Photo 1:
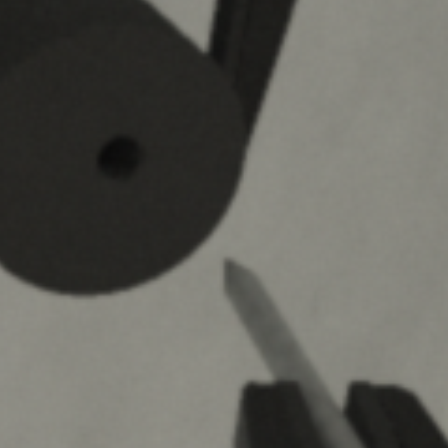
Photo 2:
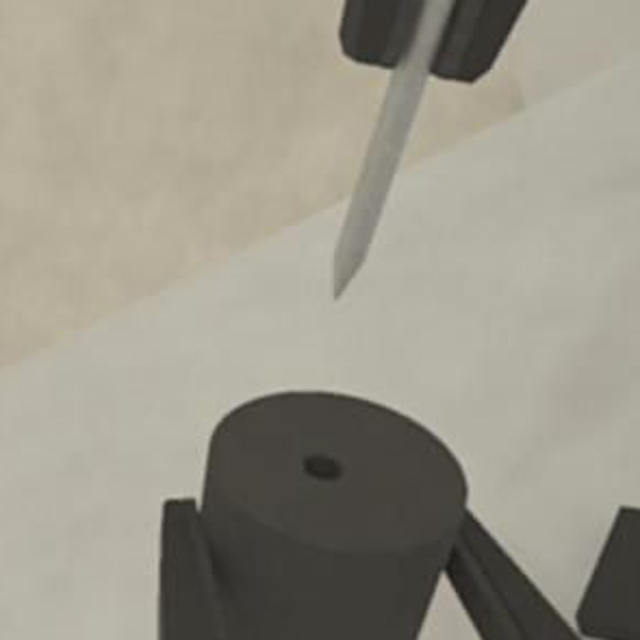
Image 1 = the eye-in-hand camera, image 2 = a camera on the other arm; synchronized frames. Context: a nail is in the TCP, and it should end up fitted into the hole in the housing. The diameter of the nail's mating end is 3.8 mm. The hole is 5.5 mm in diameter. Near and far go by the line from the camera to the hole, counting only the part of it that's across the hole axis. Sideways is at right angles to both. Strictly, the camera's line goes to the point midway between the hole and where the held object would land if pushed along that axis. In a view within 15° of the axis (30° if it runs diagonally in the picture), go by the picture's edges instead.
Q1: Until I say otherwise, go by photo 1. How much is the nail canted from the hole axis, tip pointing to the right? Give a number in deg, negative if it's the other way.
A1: 6
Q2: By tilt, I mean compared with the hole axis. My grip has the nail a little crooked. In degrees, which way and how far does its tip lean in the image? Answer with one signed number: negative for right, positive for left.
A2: -6°
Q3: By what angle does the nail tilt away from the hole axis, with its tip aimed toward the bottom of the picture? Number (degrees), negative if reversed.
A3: -1
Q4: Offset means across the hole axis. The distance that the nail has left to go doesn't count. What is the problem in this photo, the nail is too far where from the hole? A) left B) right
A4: B
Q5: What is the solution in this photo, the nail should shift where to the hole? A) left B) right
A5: A
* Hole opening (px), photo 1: [120, 158]
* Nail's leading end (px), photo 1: [227, 260]
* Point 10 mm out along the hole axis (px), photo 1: [148, 192]
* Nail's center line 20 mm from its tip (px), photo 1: [284, 357]
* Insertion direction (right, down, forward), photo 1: [-0.15, -0.40, 0.91]
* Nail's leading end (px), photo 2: [335, 299]
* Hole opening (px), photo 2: [323, 465]
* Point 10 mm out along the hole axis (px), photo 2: [337, 407]
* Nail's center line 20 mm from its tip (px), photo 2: [387, 143]
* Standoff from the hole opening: 26.2 mm
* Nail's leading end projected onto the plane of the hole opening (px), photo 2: [299, 462]
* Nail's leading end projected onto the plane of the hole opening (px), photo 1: [145, 163]
